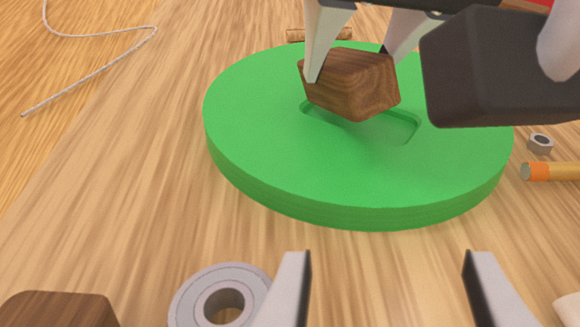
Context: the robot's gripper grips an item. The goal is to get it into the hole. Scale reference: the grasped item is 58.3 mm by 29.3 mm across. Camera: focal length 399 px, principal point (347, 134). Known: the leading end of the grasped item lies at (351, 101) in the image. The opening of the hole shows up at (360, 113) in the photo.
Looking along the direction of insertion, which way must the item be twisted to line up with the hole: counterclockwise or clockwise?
counterclockwise
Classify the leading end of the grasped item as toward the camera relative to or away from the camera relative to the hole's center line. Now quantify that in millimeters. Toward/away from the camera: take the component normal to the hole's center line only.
5.8 mm toward
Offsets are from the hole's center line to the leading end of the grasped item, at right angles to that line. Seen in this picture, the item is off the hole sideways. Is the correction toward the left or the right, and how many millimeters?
Toward the right, 5.7 mm
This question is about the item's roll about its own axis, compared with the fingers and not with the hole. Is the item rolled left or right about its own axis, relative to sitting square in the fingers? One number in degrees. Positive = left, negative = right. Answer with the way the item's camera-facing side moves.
-4
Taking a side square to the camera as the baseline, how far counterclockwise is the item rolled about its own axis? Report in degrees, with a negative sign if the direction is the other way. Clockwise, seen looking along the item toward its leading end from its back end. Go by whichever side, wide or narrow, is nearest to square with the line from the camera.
26
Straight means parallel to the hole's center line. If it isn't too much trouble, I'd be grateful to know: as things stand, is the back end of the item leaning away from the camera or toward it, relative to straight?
Away
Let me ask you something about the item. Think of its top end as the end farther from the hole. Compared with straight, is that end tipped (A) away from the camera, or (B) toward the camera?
A
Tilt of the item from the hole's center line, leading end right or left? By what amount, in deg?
19° right
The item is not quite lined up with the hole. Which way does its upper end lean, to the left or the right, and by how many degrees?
To the left, 19°
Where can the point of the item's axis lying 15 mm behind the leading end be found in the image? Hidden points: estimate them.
(344, 75)
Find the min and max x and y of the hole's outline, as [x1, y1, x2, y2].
[297, 86, 421, 147]
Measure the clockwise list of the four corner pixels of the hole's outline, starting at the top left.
(297, 109), (327, 86), (421, 117), (400, 147)
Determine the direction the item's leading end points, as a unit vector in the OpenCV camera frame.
[0.23, 0.88, 0.42]
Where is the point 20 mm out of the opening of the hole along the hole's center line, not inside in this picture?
(364, 82)
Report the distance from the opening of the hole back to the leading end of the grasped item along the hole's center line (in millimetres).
10.7
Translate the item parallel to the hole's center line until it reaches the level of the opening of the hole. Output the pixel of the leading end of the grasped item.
(349, 117)
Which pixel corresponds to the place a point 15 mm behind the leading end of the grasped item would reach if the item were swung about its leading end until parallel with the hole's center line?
(353, 76)
